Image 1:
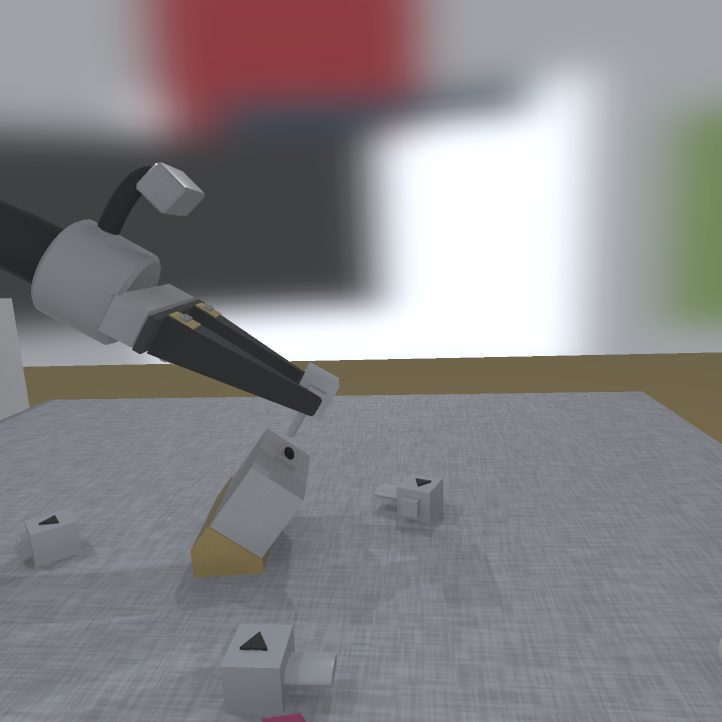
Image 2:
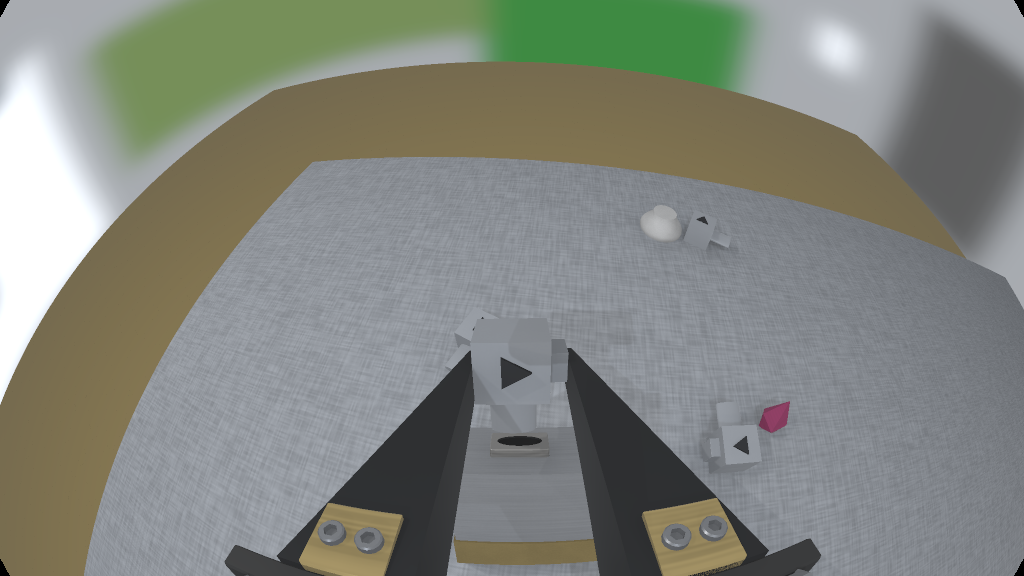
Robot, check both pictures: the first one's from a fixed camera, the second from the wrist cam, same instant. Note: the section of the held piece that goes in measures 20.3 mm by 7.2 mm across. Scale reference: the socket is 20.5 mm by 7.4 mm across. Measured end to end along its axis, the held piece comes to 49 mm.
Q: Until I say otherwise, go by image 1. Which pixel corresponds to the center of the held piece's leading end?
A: (290, 433)
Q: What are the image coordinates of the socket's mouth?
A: (289, 453)
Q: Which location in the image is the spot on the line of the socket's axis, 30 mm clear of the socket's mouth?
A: (313, 420)
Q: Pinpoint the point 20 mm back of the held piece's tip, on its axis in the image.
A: (303, 409)
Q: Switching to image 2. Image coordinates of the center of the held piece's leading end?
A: (513, 428)
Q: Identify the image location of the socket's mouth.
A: (519, 440)
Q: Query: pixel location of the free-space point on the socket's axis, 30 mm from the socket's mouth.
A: (519, 386)
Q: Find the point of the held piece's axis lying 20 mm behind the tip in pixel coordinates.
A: (512, 392)
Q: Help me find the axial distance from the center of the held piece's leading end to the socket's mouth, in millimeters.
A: 12.0
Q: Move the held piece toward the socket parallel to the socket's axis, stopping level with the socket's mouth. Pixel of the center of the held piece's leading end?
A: (514, 449)
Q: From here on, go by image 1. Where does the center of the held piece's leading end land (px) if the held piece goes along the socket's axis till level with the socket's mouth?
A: (281, 446)
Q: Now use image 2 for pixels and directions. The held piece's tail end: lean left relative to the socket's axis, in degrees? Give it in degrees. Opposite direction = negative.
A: 1
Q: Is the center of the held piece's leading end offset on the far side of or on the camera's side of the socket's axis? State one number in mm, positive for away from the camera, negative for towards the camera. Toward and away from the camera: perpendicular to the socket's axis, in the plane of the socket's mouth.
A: -7.3
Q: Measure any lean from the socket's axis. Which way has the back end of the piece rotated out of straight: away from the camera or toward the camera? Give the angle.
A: Toward the camera, 6°
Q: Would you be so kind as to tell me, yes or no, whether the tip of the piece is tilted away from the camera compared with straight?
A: Yes
